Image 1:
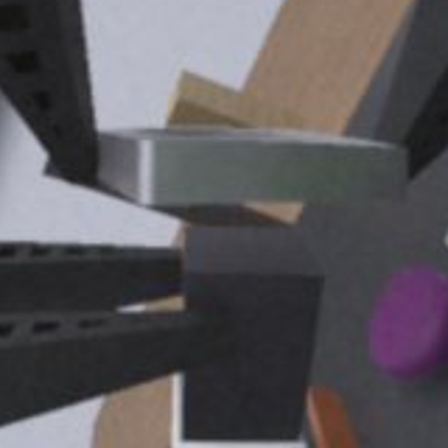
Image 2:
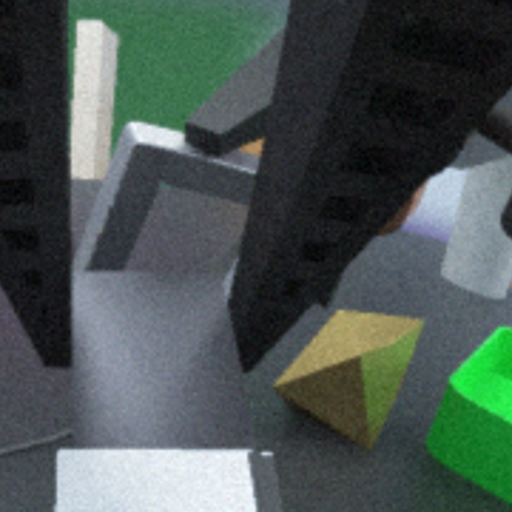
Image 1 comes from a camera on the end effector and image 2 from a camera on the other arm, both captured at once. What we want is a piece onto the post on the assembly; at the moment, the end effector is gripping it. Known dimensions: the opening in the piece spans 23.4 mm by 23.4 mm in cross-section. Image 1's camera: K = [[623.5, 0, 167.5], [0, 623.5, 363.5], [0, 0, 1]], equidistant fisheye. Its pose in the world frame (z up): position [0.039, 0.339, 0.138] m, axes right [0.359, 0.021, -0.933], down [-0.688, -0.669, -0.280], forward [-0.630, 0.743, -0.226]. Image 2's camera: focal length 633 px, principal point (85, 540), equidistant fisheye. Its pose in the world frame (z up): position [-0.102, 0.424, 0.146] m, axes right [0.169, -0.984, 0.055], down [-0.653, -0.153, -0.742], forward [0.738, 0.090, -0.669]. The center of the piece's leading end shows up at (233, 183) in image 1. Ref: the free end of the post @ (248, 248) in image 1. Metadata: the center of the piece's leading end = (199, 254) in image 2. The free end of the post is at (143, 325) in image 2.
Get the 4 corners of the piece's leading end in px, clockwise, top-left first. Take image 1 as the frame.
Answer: (89, 173), (288, 170), (410, 204), (140, 207)
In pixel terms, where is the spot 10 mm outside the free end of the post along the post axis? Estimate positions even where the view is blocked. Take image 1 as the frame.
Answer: (252, 191)
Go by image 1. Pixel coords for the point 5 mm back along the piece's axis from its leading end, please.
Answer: (234, 149)
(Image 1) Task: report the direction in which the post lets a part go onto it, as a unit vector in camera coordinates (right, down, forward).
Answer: [-0.01, 0.85, 0.53]
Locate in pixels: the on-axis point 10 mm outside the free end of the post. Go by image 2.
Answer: (139, 285)
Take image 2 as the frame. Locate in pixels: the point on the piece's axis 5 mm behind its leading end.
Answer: (192, 238)
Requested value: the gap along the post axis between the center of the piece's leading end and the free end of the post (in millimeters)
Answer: 13.9 mm
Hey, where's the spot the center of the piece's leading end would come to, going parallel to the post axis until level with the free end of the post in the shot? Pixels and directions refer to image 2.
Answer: (210, 307)
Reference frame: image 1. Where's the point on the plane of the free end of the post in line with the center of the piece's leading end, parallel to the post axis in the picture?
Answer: (228, 271)
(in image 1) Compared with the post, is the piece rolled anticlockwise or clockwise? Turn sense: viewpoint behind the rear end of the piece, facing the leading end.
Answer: anticlockwise
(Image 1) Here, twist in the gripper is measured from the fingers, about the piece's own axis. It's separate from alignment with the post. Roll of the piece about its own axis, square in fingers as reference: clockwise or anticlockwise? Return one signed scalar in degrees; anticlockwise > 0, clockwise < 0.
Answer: 16.5
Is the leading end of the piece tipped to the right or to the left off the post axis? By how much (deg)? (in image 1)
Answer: right, 1.2°
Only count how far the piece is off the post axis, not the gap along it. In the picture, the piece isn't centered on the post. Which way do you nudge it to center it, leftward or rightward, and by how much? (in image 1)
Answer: Rightward, 3.0 mm
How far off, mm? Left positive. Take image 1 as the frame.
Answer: 3.0 mm
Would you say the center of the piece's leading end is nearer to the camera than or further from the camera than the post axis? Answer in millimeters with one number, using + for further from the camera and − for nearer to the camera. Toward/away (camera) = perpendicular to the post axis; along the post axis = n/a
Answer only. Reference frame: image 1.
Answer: -10.6
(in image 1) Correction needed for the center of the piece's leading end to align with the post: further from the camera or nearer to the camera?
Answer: further
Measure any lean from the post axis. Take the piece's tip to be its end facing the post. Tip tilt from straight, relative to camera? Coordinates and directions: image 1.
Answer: 7.9° toward the camera.
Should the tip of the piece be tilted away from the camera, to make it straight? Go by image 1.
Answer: Yes
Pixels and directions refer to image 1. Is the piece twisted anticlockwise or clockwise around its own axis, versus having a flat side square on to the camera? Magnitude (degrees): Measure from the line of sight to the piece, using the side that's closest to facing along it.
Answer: anticlockwise, 22.0°
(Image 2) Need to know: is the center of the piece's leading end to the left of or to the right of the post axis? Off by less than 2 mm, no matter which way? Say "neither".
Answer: right
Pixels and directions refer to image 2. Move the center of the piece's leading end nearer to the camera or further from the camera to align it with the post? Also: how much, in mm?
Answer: further, 2.0 mm
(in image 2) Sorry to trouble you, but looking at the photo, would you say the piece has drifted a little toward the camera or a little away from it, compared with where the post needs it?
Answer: toward
